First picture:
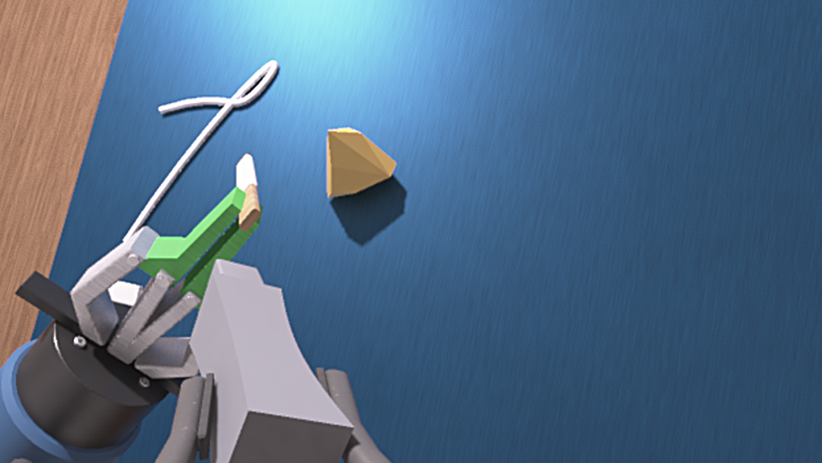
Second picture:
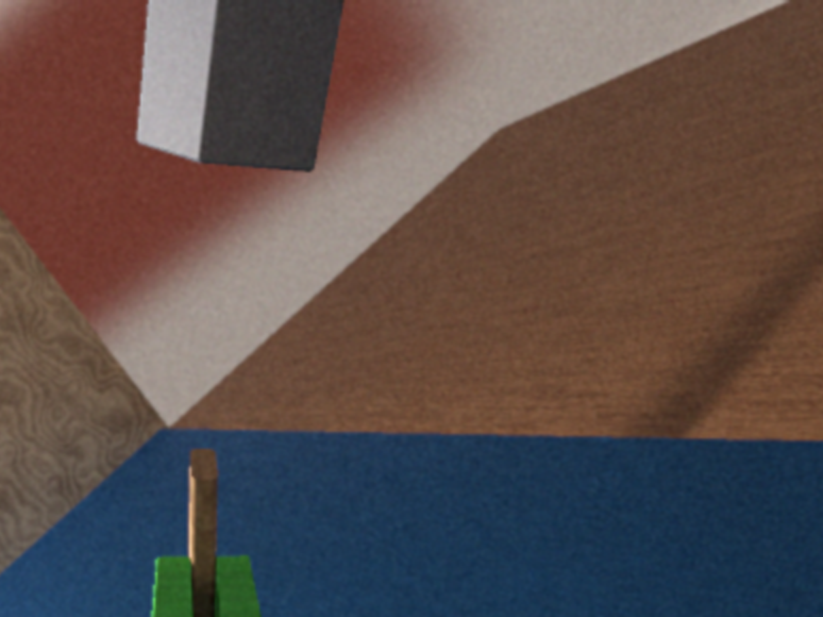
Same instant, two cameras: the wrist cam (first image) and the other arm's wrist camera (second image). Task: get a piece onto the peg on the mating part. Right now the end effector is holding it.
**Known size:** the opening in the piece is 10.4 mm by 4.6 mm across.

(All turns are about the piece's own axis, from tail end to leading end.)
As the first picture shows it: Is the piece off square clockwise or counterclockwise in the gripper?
Clockwise

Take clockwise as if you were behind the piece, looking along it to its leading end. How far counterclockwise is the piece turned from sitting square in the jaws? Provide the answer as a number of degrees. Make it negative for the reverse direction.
-21
